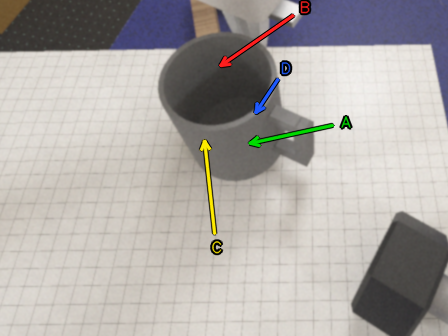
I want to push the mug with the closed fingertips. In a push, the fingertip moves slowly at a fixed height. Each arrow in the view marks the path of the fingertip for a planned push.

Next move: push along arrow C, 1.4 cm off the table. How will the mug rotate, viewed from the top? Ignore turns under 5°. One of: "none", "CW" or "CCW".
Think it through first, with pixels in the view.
The push goes from (214, 233) to (204, 141).
In the view, it goes mostly up.
The center of mass is at (238, 117). Projected to the push's height, it's at (242, 131).
The push's line passes left of the center of mass.
Pushing up, left of the center of mass, turns it clockwise.
Answer: CW
